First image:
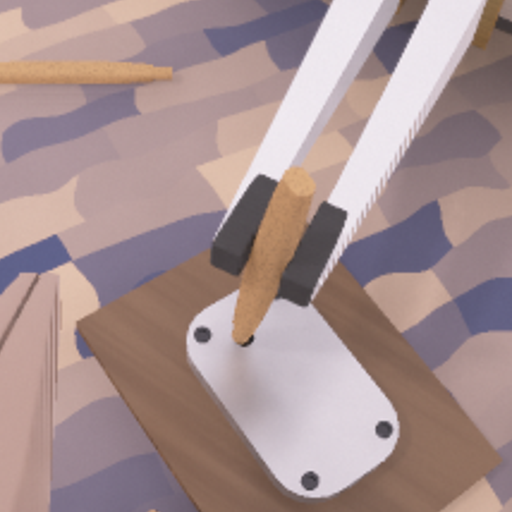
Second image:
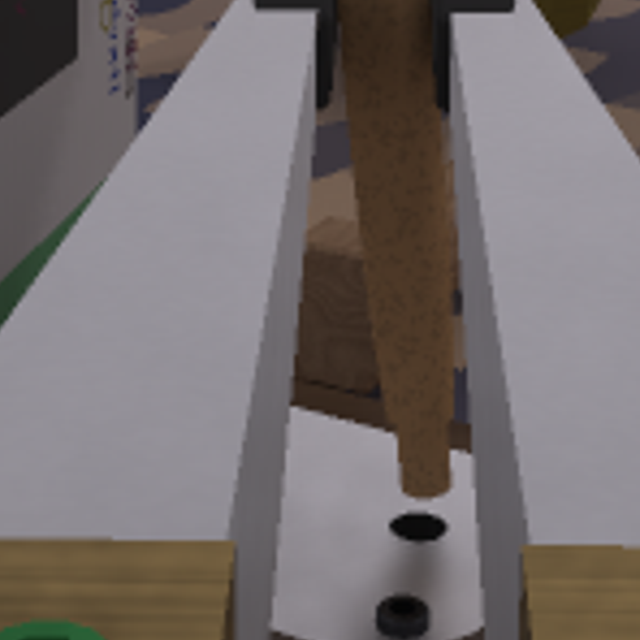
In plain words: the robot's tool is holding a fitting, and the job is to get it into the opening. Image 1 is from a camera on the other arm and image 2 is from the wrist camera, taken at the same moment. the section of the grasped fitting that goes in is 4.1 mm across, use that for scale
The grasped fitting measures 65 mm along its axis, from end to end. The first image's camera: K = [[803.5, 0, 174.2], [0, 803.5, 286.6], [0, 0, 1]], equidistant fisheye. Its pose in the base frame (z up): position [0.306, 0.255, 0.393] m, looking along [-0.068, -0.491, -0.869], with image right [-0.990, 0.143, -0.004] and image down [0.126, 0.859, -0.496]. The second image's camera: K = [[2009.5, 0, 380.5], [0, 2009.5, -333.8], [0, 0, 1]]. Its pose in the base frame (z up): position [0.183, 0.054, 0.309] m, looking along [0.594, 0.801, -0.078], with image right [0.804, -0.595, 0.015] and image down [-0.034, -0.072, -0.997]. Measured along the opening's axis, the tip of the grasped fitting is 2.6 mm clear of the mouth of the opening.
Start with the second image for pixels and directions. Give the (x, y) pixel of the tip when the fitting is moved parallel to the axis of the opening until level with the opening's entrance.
(426, 519)

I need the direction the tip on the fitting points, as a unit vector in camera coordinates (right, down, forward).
[0.09, 1.00, 0.04]

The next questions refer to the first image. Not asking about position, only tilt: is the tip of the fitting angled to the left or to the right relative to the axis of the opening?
Left

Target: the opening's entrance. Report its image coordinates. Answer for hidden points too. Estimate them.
(244, 337)

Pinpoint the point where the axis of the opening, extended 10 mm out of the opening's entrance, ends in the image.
(247, 317)

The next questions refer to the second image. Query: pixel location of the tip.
(426, 487)

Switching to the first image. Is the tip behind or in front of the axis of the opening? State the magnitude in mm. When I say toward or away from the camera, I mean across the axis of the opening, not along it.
In front, 1.0 mm

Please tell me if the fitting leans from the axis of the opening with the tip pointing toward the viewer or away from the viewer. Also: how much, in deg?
Away, 4°

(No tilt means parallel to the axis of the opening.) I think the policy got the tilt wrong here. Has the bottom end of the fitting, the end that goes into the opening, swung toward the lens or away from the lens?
away

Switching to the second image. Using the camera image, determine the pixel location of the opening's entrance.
(418, 527)

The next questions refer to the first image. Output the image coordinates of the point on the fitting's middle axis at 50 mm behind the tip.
(281, 228)

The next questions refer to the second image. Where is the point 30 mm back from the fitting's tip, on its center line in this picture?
(394, 120)

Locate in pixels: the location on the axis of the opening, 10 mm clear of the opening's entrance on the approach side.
(420, 406)

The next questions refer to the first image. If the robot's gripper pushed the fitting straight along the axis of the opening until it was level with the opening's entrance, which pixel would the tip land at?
(239, 340)

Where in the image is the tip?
(240, 335)
